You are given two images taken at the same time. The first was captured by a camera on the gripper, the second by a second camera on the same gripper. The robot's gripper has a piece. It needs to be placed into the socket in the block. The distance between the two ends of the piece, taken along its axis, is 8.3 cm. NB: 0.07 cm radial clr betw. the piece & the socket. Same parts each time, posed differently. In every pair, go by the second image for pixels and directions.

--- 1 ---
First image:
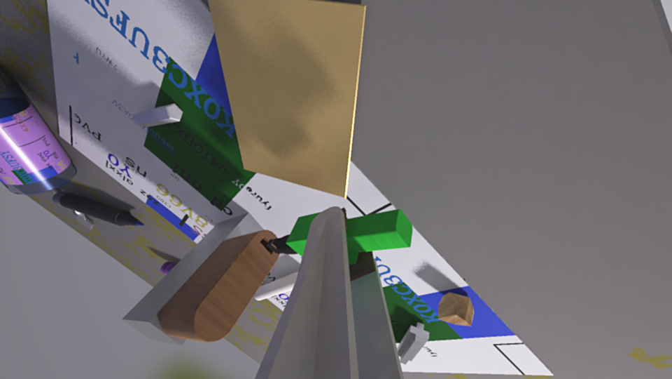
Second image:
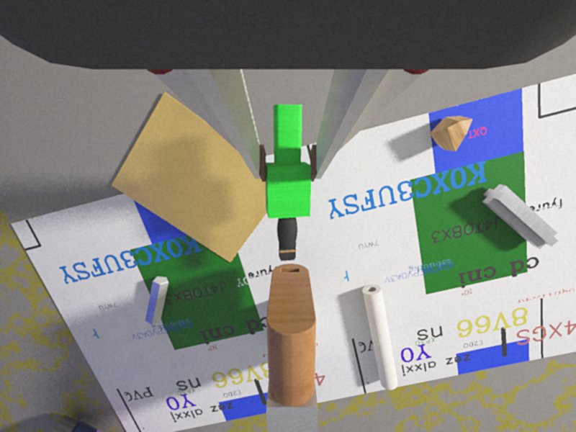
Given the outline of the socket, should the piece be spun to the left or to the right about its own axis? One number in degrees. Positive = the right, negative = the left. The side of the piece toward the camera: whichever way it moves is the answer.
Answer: -9
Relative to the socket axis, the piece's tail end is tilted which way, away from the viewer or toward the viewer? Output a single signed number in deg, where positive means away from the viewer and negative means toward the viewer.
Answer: -2
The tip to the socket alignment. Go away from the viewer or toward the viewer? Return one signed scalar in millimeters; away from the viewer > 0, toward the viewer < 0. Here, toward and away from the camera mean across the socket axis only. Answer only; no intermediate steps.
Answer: 4
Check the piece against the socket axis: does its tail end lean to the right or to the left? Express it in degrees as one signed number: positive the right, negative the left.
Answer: 1
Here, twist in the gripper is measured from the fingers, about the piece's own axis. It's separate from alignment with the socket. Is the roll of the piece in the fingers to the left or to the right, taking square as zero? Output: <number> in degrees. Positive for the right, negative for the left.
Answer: 9

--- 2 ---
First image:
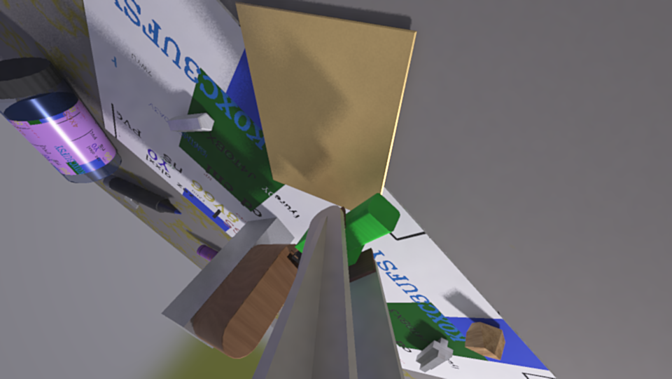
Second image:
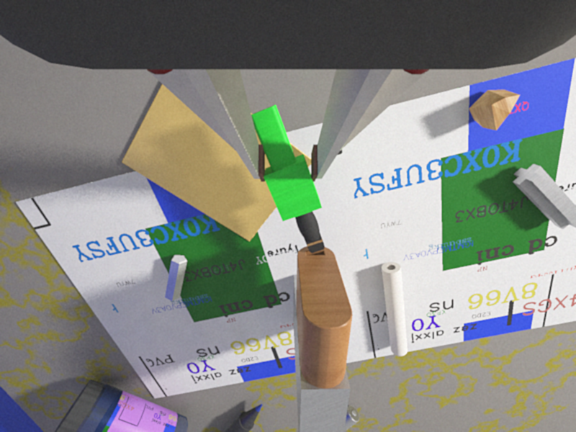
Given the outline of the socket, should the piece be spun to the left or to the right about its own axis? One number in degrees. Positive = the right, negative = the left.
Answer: 1
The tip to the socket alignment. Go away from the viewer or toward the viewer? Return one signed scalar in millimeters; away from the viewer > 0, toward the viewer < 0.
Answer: -1
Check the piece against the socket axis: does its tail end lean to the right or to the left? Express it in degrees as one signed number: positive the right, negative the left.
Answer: -21
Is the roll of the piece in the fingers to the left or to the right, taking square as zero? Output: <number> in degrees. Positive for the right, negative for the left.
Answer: 0

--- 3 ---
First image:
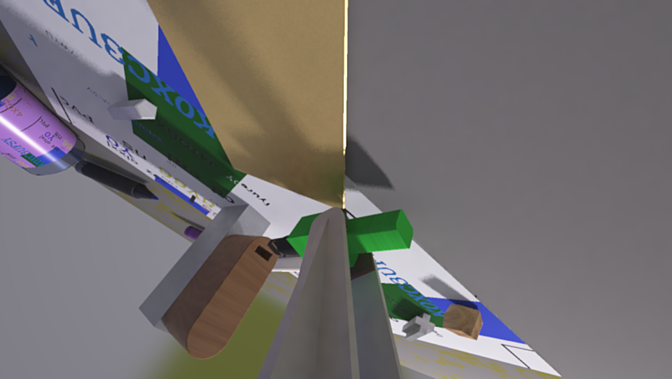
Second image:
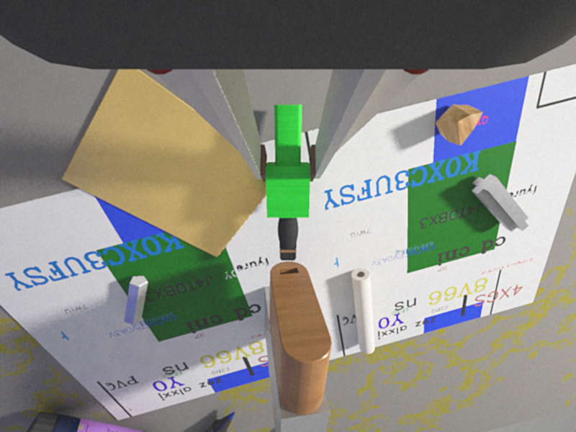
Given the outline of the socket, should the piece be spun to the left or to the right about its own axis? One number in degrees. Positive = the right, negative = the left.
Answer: 9
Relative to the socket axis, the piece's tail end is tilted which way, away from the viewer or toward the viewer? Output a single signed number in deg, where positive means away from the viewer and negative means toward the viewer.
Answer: 10
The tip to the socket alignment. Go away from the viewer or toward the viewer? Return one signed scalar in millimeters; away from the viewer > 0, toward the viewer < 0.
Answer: -4
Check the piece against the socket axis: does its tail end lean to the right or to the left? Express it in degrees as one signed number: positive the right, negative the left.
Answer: -2
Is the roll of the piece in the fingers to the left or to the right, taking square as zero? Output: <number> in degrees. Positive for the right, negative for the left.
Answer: 0

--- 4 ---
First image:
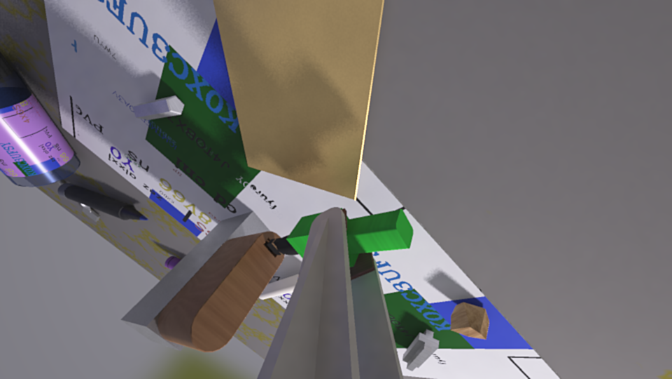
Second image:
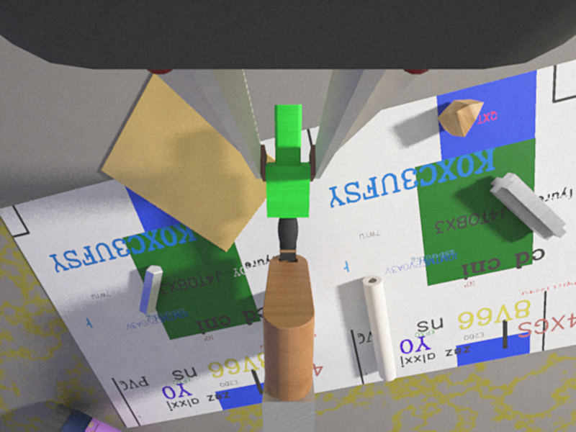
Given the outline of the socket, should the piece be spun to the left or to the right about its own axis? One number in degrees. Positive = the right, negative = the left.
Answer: 0
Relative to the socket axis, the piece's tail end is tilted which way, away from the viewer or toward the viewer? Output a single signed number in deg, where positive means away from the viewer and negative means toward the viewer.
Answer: 0
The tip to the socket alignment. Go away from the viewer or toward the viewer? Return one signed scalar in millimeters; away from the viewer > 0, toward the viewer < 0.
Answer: 0
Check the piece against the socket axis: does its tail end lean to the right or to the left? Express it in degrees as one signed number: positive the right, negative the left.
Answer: 0
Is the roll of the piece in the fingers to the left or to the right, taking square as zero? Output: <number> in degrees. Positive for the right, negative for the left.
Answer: 0

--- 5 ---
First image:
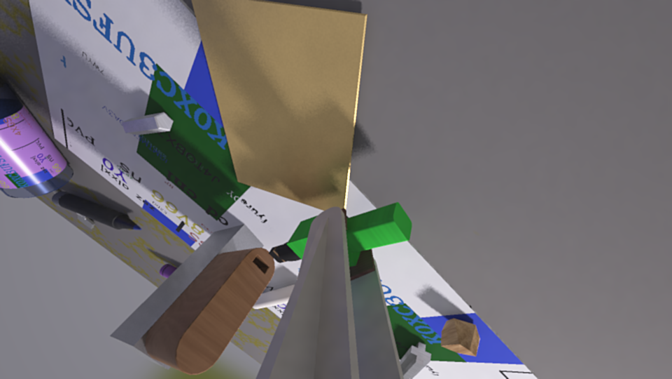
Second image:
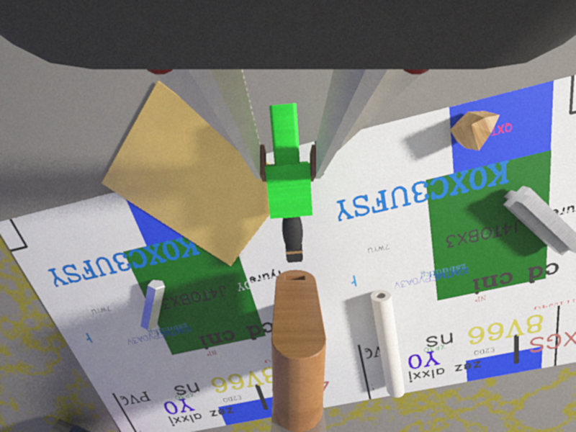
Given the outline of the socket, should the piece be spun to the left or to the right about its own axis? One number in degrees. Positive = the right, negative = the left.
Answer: -1
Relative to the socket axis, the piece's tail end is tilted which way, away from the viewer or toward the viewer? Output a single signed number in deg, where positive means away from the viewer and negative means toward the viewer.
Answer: 3
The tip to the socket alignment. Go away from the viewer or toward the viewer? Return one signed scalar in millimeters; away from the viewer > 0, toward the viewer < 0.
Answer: -5
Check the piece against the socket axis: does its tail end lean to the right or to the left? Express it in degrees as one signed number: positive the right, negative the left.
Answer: -5
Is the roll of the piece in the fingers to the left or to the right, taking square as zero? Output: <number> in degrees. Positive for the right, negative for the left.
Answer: 1
